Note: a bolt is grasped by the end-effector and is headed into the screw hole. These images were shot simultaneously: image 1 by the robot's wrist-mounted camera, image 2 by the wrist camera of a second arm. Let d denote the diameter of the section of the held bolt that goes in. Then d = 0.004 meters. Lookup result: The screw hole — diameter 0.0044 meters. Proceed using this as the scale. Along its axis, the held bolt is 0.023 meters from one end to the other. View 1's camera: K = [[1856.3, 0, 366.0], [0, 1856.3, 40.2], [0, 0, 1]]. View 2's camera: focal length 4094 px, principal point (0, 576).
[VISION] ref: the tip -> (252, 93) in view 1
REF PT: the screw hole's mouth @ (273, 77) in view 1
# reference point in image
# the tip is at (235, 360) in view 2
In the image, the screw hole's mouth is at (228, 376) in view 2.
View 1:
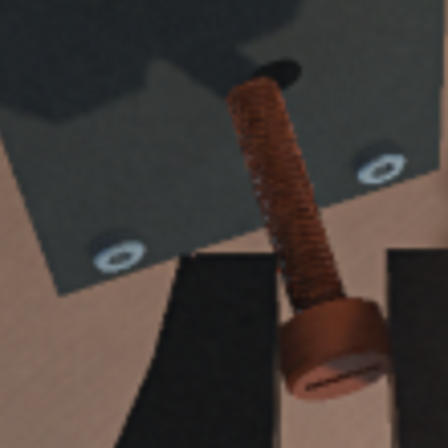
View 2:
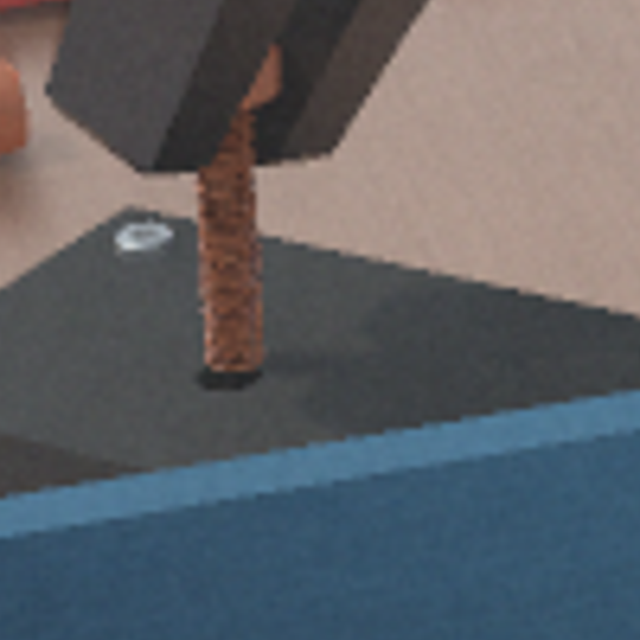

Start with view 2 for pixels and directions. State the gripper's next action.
Tilt the bolt's back end 3° to the near side, pivoting on its tip. Shift the bolt 1 mm left and 2 mm to the near side. Then guide it straight in.
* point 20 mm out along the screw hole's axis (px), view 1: (370, 318)
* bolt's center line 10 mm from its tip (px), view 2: (227, 219)
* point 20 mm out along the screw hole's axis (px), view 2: (205, 95)
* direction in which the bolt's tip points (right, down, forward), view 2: [0.08, 0.90, 0.44]
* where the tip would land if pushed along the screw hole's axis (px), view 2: (235, 364)
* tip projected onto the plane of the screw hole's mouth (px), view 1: (250, 90)
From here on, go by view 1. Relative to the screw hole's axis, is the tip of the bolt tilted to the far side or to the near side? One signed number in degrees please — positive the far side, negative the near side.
0
